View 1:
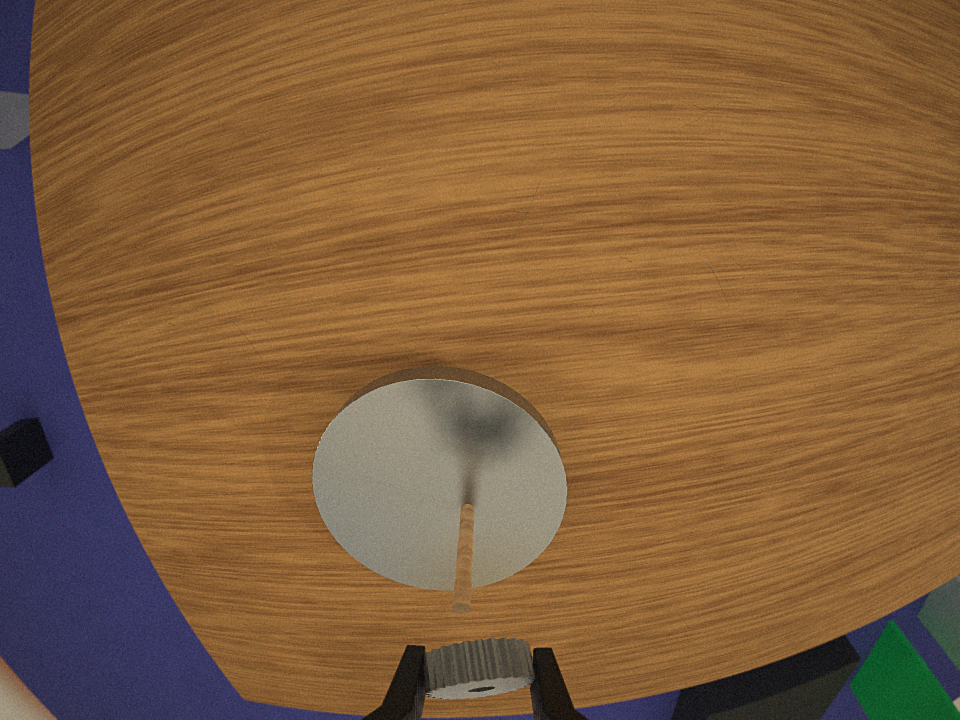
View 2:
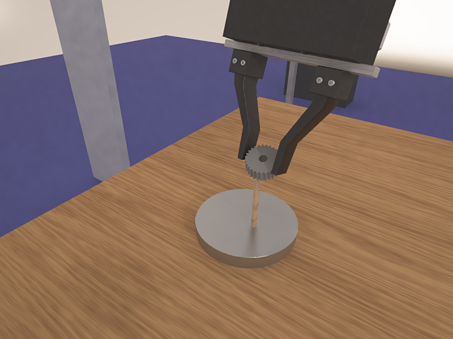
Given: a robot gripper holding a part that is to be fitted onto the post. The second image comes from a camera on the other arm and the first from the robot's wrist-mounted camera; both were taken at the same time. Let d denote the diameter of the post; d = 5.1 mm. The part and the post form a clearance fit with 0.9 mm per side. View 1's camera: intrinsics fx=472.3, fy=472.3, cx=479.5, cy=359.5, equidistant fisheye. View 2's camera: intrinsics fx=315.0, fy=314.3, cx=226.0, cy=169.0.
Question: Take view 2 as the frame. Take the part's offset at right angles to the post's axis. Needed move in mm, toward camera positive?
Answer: -2 mm
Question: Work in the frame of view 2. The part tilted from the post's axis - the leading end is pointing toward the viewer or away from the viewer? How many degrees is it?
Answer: 24° away
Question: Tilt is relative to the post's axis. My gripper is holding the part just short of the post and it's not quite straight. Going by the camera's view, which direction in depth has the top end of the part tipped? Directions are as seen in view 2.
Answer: Toward the camera
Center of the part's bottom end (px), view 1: (475, 653)
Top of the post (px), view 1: (461, 608)
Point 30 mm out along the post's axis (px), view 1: (455, 694)
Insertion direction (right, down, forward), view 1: [0.02, -0.31, 0.95]
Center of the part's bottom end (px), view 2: (263, 166)
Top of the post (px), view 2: (257, 181)
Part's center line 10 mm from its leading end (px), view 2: (263, 158)
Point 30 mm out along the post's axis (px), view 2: (260, 149)
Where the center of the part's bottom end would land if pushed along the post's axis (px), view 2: (261, 183)
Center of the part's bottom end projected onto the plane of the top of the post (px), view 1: (477, 608)
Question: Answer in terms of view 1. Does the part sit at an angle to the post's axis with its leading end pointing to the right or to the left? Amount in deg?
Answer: 10° left
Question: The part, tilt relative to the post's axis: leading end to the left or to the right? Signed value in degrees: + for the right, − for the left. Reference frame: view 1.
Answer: -10
